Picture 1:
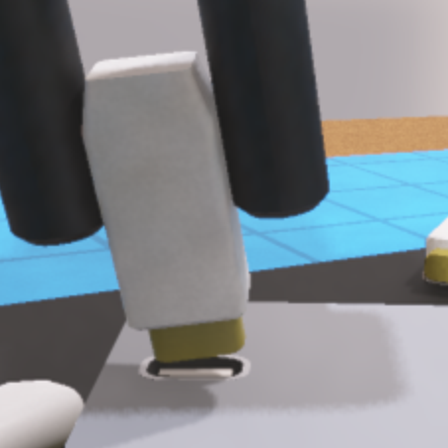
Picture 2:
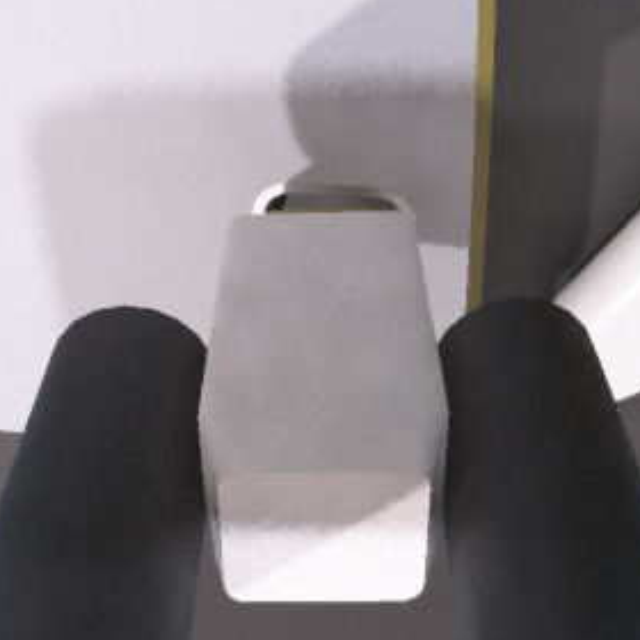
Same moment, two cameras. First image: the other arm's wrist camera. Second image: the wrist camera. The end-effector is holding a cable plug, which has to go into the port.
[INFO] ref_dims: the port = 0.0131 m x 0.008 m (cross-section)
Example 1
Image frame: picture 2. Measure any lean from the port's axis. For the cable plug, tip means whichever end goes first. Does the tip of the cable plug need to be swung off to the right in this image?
Yes.

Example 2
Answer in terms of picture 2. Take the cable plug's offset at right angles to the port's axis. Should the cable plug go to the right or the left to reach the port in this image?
The right

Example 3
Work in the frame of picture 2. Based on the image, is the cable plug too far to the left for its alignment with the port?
Yes

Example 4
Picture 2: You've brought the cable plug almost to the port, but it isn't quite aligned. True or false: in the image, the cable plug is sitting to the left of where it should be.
True

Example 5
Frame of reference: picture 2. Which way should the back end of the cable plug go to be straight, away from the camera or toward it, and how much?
Away from the camera, 9.4 degrees.
